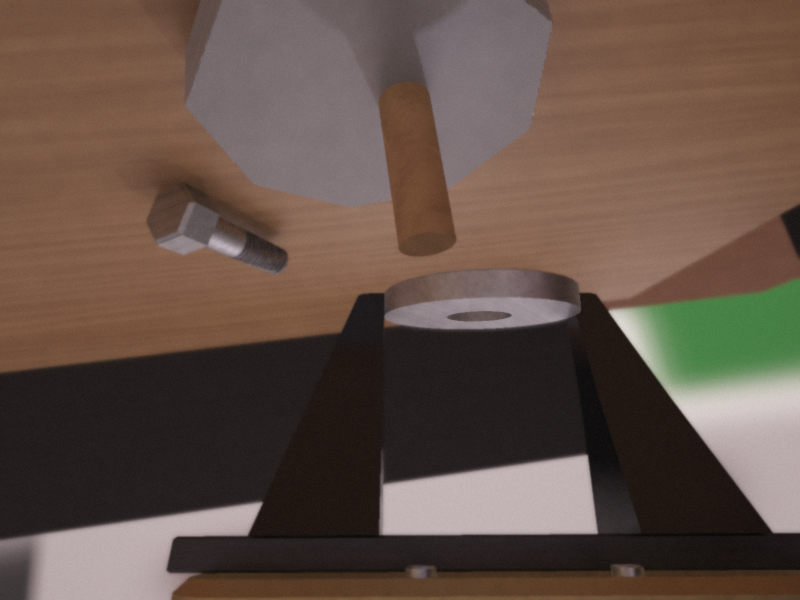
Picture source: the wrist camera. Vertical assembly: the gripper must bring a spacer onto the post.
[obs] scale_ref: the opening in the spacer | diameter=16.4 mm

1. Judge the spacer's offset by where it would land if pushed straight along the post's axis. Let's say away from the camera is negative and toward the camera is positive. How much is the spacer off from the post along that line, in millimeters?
-4 mm
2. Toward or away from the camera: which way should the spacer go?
Toward the camera
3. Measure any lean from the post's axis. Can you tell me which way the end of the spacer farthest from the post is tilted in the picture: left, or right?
Left
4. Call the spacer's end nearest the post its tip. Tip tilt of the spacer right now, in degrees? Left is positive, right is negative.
-8°
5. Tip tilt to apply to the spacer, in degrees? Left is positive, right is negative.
+8°
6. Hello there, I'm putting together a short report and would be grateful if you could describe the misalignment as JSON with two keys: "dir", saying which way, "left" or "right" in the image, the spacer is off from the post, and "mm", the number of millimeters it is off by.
{"dir": "right", "mm": 11}
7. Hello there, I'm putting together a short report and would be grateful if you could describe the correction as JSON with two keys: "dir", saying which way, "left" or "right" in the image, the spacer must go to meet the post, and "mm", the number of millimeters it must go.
{"dir": "left", "mm": 11}
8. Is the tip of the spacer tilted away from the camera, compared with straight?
No
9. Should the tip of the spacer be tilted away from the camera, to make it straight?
Yes
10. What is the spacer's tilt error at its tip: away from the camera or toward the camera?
The tip is off by 4° toward the camera.
